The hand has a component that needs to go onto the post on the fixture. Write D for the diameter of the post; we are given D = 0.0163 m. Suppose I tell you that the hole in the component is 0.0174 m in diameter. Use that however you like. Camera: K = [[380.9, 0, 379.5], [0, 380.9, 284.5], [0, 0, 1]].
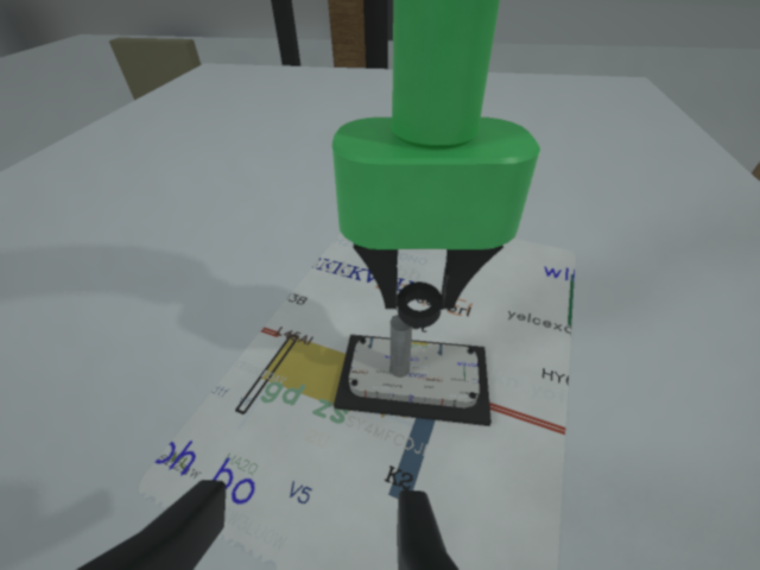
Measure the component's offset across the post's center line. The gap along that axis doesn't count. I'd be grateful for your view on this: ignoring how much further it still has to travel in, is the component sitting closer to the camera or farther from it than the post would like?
closer
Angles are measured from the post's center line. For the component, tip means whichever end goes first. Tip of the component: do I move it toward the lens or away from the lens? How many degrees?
Toward the lens, 8°
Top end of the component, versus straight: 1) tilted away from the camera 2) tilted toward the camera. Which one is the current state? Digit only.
2
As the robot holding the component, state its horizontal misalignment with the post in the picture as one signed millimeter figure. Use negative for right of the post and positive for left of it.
-11.8 mm
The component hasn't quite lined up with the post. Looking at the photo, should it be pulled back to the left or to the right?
It should be pulled back to the left.
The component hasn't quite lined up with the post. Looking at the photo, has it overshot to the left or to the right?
It has overshot to the right.
